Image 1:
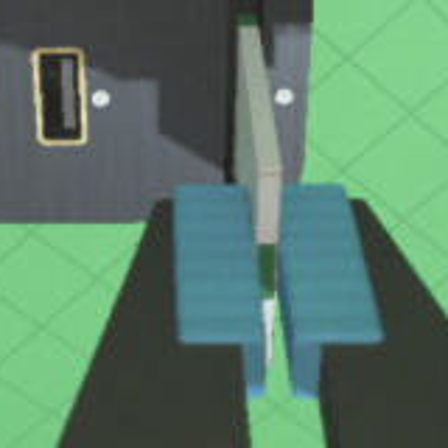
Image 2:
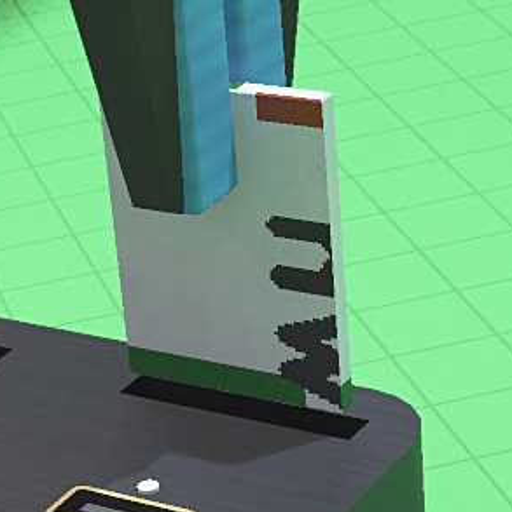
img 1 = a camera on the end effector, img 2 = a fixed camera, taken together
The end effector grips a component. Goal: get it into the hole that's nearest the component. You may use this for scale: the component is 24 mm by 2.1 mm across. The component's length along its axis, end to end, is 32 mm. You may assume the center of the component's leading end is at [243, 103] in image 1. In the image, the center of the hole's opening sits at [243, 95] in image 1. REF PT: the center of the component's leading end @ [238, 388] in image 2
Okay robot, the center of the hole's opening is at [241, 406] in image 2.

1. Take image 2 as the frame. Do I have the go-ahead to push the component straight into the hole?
Yes. It's lined up and straight, so guide it straight in.
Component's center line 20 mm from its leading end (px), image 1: [256, 201]
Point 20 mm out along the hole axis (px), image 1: [255, 190]
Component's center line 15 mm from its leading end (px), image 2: [226, 250]
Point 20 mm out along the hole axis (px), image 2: [224, 221]
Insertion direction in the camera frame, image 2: [0.13, 0.86, 0.50]
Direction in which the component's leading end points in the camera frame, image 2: [0.13, 0.86, 0.50]
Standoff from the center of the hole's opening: 2.0 mm
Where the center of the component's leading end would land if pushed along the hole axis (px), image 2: [240, 406]
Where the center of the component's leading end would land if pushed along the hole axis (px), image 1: [242, 95]
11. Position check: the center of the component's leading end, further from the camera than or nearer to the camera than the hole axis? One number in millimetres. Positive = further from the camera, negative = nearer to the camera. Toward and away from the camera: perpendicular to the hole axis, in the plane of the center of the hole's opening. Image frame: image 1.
-0.1
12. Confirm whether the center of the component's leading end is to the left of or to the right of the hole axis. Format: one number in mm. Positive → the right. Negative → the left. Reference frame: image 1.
0.0
